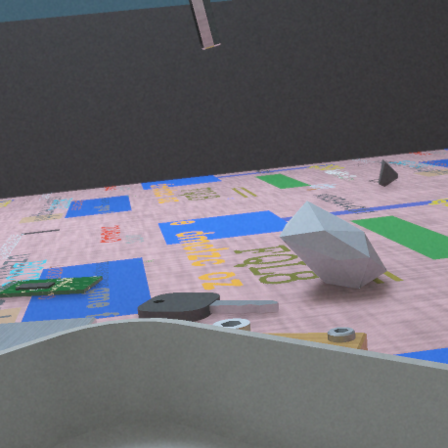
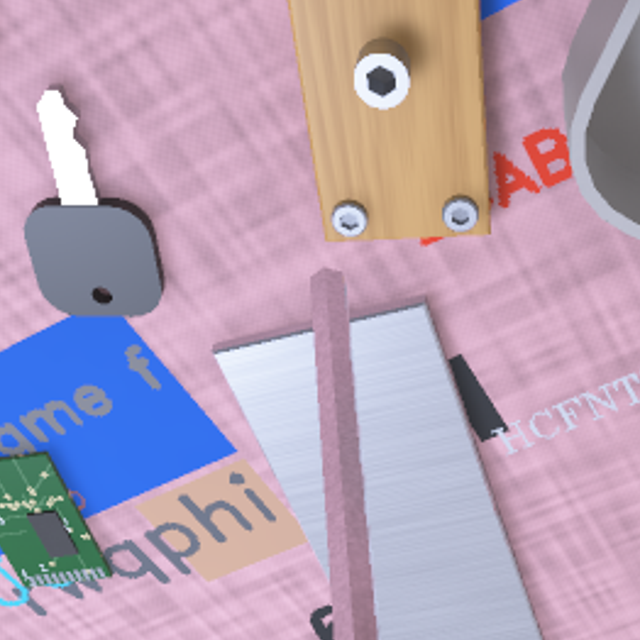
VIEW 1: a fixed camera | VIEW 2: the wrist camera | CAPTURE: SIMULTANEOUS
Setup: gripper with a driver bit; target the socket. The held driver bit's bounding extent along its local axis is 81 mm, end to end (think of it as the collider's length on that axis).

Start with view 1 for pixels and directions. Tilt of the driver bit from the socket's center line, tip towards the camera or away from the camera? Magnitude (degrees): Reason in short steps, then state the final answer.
If it were straight, the driver bit would be seen about 93° from end-on
It's seen about 89° from end-on
Its back end leans 93 - 89 = 4° towards the camera, so its tip points away from the camera
Answer: away, 4°
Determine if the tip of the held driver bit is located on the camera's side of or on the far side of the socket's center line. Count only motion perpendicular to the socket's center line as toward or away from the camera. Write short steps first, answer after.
View 1: tip at [211, 47], socket at [231, 323]
View 2: tip at [328, 280], socket at [381, 81]
Let g be the gap along the axis, d the offset away from view 1's camera, and s the offset to the right in view 1
s ≈ 1.6 mm
In view 1 it looks 64.0 mm out along the axis: 0.96 g + 0.27 d = 64.0
In view 2 it looks -2.8 mm across the axis (right is positive): -0.84 d - 0.54 s = -2.8
Solving: g = 66.0 mm, d = 2.3 mm
Answer: far side
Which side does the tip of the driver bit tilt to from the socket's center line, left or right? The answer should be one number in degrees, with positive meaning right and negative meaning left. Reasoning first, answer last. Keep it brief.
Tip at [211, 47]
10 mm back along its center line: [199, 2]
If it were straight, that would be at [207, 1]
The difference has a component of 7.5 px left
At about 4.4 px/mm, that's 7.5 / 4.4 = 1.7 mm
Its back end leans asin(1.7 / 10) = 10° that way, so its tip points right
Answer: 10
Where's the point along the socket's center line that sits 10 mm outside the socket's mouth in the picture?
[227, 284]
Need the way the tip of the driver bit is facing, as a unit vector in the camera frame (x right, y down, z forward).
[0.27, 0.91, 0.30]
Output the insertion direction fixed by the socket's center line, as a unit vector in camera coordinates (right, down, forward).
[0.10, 0.97, 0.24]
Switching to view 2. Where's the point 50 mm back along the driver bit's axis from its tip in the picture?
[353, 593]
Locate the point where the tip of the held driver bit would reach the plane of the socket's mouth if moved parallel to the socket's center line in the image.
[365, 77]
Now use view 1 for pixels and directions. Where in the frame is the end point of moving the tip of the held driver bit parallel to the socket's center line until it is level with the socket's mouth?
[237, 320]
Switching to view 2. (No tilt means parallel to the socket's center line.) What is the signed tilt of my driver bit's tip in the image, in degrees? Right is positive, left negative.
-9°
